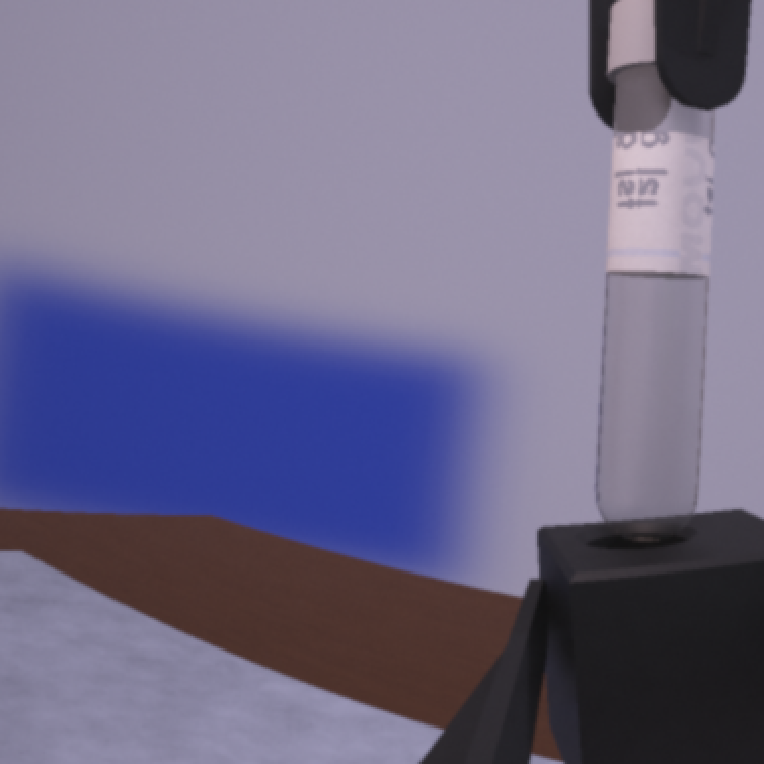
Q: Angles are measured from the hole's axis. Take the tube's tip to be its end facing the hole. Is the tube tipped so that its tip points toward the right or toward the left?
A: Its tip points toward the left.

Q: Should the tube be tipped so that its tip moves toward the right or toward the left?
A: Its tip should move toward the right.

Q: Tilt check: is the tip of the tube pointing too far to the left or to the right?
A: left

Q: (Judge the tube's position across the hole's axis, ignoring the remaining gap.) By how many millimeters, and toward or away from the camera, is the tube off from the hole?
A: 5.0 mm toward the camera.

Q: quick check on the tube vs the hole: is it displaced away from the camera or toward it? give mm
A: toward the camera, 5.0 mm

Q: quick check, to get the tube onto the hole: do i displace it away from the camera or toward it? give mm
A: away from the camera, 5.0 mm

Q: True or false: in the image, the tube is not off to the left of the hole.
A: True

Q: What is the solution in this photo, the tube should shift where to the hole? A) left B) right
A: A

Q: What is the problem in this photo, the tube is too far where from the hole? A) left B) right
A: B
